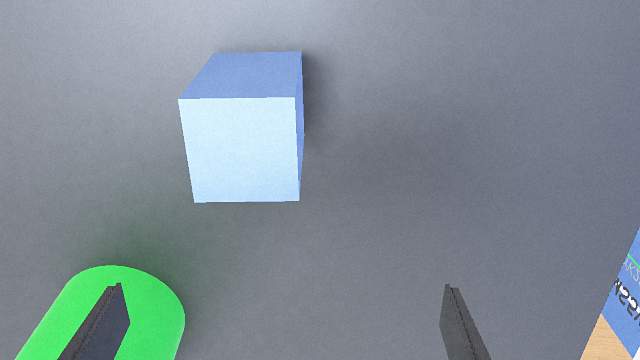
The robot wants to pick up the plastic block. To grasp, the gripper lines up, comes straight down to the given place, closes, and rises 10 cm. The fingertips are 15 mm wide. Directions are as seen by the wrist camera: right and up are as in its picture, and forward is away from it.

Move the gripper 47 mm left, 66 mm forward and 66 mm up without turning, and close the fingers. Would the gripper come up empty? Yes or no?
Yes

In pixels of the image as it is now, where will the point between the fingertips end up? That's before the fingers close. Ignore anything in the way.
[180, 103]

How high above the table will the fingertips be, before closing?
23 mm

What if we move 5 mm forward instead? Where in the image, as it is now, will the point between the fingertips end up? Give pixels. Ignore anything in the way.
[285, 299]

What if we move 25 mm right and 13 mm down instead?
[373, 351]

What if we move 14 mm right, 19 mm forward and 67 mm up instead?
[333, 75]

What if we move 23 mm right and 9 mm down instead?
[366, 337]
